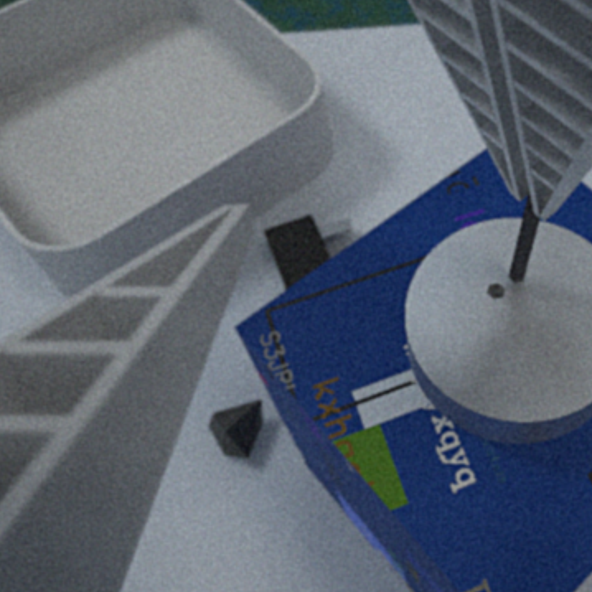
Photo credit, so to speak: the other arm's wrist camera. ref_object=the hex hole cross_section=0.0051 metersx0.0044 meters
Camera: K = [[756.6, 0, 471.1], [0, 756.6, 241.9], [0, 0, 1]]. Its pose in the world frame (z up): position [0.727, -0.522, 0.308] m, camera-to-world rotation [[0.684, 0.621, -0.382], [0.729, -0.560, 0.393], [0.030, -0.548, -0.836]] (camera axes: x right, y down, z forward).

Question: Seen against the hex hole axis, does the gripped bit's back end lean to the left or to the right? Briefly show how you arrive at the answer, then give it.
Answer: Tip at (516, 276)
20 mm back along its center line: (529, 226)
If it were straight, that would be at (523, 233)
The difference has a component of 5.2 px to the right
At about 4.2 px/mm, that's 5.2 / 4.2 = 1.2 mm
Its back end leans asin(1.2 / 20) = 3° that way, so its tip points to the left
Final answer: right

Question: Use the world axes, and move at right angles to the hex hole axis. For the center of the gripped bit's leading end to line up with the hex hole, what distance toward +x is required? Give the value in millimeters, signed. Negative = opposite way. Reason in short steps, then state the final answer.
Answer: Move to the right ≈ -4.7 mm, along [0.78, 0.62, 0.00]
Move away from the viewer ≈ -3.6 mm, along [-0.62, 0.78, 0.00]
x: -4.7 × 0.78 + -3.6 × -0.62 = -1.4 mm
Final answer: -1.4

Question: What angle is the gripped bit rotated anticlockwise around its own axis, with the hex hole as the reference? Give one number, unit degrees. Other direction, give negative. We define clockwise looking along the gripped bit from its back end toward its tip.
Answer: 1

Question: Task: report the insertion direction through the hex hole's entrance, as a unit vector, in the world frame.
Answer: [0.00, 0.00, -1.00]

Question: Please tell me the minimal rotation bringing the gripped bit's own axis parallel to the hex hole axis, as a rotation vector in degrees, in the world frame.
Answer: [8, 2, 0]

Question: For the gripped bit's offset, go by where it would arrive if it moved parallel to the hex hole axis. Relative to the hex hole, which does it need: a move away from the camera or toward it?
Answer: toward

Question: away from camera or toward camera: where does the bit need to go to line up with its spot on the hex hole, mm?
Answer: toward camera, 3.6 mm

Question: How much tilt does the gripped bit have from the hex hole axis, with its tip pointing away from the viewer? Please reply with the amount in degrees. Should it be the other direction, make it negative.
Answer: -7

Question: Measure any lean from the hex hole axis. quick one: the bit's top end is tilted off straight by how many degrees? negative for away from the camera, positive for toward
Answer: -7°

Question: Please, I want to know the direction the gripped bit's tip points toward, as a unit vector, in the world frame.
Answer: [0.03, -0.13, -0.99]

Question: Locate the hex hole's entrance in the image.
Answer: (496, 291)

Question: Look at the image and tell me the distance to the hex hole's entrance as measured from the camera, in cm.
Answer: 19.7 cm

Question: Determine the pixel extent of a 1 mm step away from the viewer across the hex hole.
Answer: 3.3

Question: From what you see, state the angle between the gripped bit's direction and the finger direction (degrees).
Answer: 16

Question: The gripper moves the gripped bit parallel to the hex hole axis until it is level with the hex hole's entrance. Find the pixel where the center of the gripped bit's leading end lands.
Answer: (515, 281)

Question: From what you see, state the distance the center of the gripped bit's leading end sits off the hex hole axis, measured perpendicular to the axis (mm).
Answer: 6.0
